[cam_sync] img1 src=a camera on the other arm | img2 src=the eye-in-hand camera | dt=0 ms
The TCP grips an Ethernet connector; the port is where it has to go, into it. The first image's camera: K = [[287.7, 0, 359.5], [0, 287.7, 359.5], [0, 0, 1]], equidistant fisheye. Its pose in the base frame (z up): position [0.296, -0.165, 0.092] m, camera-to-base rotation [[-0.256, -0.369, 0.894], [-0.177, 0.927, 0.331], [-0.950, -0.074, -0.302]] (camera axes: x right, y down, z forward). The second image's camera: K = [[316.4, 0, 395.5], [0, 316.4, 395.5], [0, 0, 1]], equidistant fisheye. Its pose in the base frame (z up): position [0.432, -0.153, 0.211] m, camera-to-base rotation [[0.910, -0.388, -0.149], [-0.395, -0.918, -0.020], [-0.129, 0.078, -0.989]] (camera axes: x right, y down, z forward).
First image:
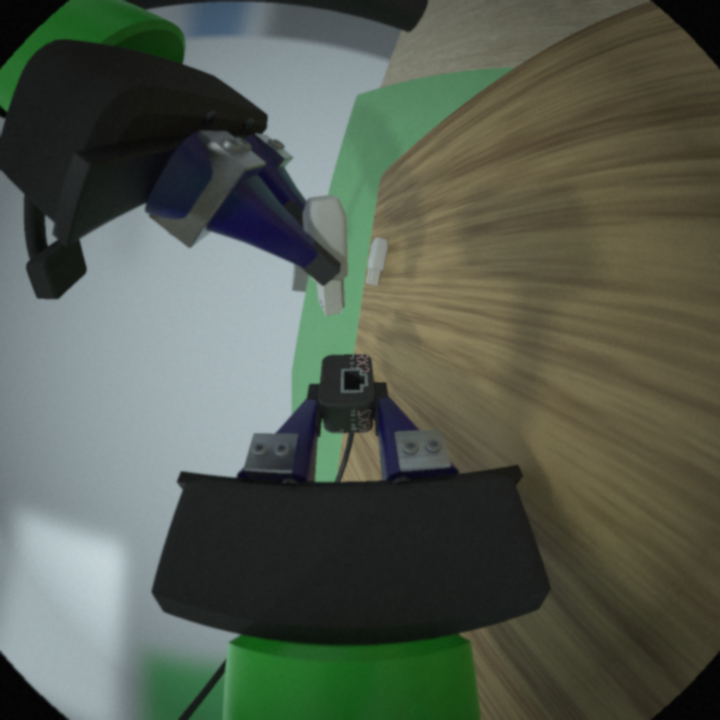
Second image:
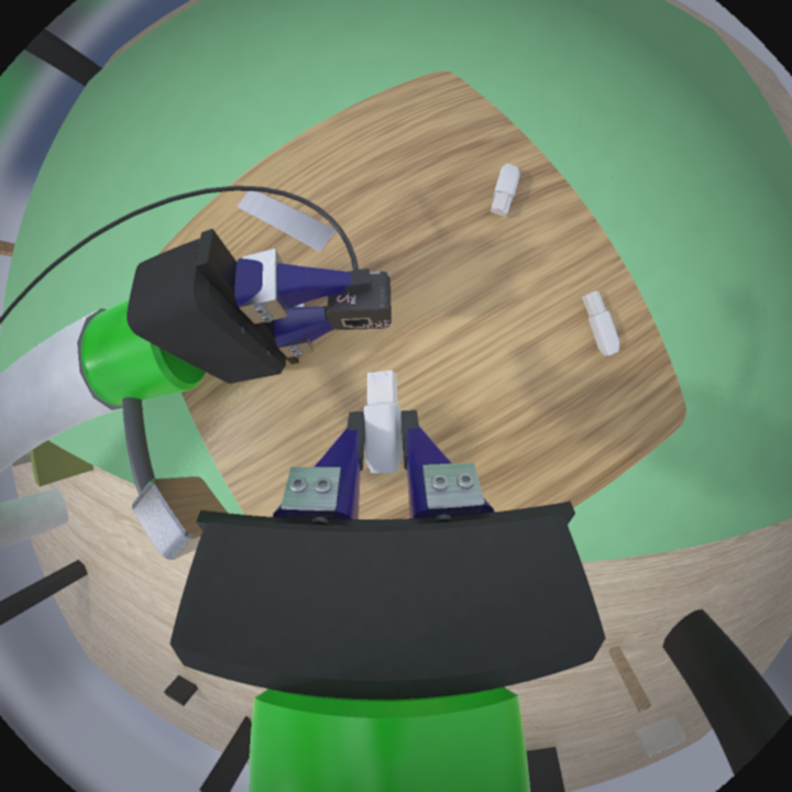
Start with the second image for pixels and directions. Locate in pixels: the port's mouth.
(356,322)
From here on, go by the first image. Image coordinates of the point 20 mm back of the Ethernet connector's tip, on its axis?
(326,261)
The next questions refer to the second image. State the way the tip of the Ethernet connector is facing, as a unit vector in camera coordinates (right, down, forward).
[-0.03, -0.98, 0.19]
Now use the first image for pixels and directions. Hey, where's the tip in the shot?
(330,307)
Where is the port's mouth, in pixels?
(351,380)
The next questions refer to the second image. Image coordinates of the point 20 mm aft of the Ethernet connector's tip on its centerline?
(383,417)
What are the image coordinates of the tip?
(382,373)
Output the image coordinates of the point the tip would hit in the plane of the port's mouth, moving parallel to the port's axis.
(380,314)
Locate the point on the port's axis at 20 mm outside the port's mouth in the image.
(356,360)
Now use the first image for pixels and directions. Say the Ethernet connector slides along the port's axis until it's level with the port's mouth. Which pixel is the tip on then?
(334,361)
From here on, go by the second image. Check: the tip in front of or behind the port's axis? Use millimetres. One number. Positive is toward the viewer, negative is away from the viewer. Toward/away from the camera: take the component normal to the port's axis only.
+8.8
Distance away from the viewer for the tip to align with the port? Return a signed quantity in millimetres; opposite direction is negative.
+8.8
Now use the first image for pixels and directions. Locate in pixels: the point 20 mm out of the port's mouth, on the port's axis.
(350,344)
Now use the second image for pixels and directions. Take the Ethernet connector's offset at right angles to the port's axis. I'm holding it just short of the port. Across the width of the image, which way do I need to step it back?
To the left.
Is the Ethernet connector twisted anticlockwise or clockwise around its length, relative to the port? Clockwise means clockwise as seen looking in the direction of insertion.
Anticlockwise
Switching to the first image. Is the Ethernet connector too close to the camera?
No.
